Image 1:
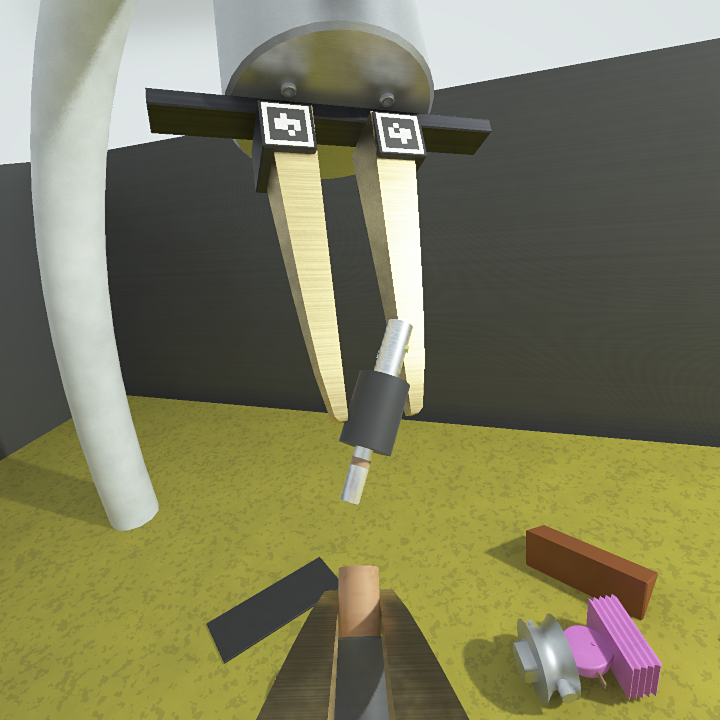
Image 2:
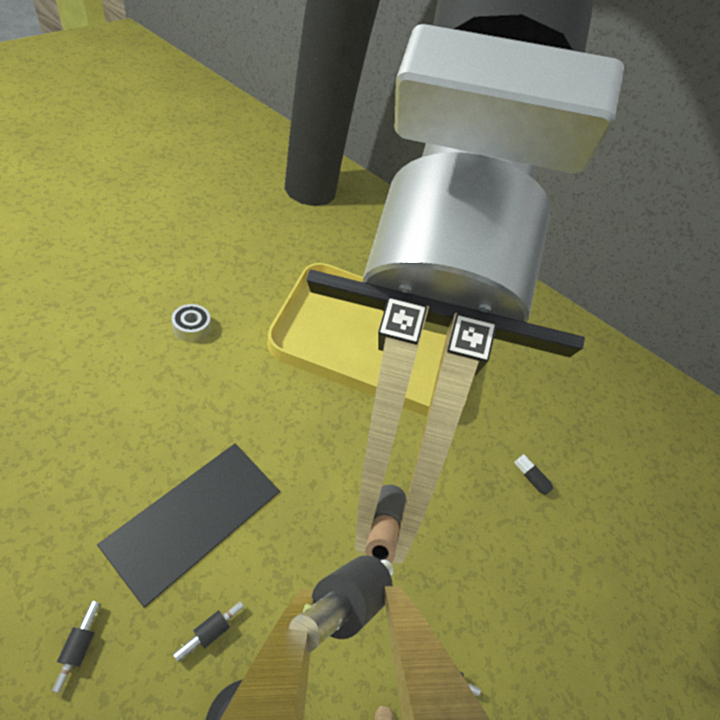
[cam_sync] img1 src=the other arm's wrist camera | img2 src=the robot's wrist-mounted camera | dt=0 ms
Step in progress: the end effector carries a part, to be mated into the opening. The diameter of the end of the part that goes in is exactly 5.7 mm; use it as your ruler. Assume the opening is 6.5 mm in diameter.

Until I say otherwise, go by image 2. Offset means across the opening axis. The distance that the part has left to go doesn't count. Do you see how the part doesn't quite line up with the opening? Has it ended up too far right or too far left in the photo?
It's ended up too far right.
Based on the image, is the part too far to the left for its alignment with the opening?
No
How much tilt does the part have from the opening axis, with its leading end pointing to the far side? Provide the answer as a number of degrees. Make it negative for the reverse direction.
17
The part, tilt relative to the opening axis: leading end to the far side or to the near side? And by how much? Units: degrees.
Far side, 17°
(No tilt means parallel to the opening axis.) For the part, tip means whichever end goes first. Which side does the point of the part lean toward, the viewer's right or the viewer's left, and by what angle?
The viewer's right, 17°
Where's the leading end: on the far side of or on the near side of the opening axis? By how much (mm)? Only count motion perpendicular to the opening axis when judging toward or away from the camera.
Near side, 6.2 mm
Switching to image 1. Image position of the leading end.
(349, 501)
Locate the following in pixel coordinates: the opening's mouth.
(358, 568)
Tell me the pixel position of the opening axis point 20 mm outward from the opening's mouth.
(357, 497)
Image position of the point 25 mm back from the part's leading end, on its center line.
(373, 419)
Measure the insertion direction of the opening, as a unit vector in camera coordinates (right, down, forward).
[0.02, 0.87, -0.50]
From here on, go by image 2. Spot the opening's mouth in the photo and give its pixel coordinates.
(380, 552)
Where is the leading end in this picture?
(385, 568)
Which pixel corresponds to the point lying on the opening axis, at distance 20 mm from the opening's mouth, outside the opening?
(373, 588)
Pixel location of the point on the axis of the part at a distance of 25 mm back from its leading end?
(356, 592)
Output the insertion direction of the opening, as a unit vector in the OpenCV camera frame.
[0.16, -0.22, 0.96]
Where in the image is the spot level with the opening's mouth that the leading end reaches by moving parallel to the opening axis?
(390, 539)
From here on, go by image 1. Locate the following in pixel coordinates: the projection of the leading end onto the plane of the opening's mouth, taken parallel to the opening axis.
(349, 565)
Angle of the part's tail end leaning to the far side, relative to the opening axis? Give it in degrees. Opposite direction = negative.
-16
